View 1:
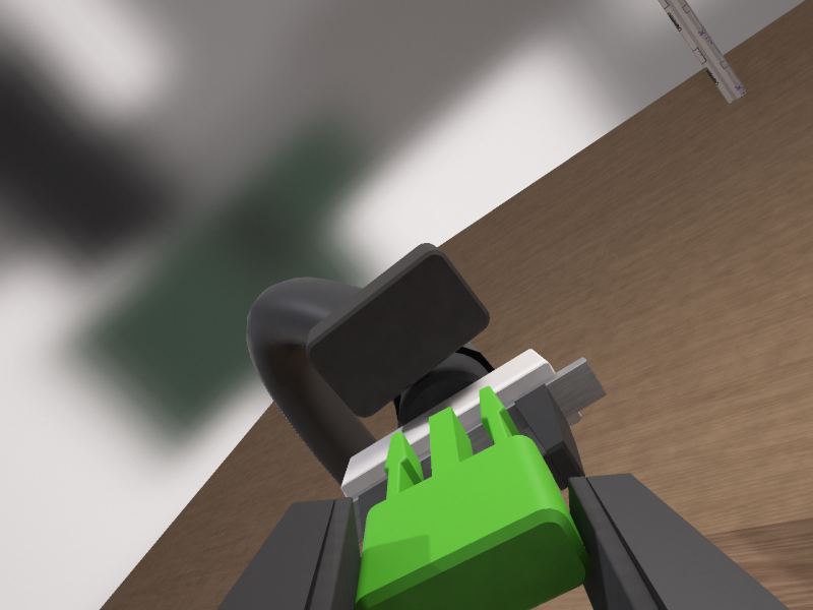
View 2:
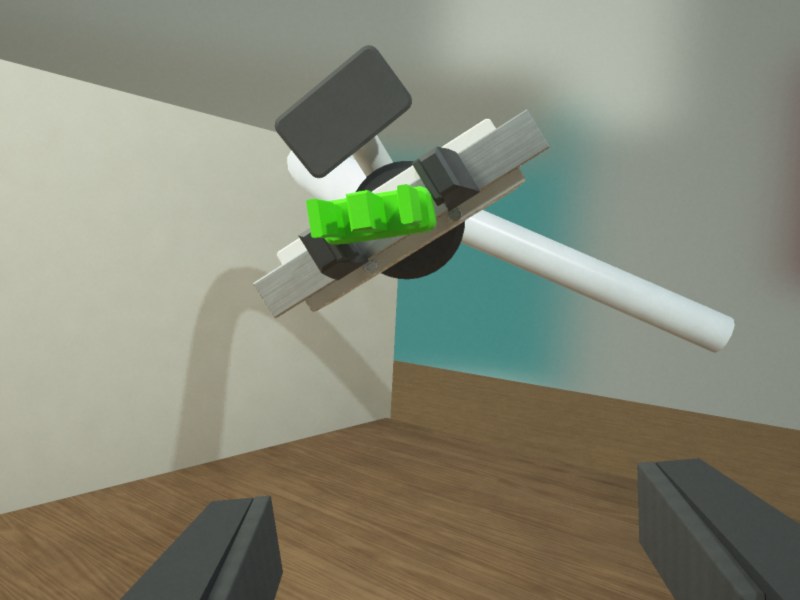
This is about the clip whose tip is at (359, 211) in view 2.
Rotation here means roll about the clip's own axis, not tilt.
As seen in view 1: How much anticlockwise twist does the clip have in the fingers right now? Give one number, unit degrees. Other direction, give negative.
23
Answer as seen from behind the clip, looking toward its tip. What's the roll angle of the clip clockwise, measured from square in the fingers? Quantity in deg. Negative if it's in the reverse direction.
-23
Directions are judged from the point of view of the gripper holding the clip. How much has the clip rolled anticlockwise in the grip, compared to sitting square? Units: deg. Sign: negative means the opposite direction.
23
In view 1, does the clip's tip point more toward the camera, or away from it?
away
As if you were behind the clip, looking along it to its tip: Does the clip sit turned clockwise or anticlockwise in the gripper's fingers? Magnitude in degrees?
23° anticlockwise
